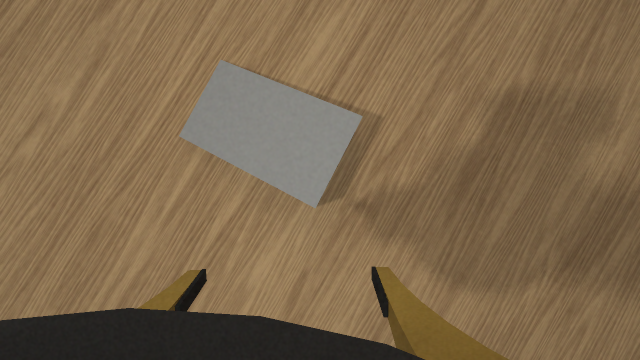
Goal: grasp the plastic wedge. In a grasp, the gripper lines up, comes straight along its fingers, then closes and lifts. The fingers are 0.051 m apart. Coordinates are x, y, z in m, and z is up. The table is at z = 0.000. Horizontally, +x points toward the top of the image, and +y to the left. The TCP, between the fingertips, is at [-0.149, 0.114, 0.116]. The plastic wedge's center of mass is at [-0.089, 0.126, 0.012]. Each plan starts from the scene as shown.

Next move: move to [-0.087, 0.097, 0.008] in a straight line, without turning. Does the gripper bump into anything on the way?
Yes.

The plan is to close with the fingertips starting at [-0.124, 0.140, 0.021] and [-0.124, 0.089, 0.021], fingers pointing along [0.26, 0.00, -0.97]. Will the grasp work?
No.
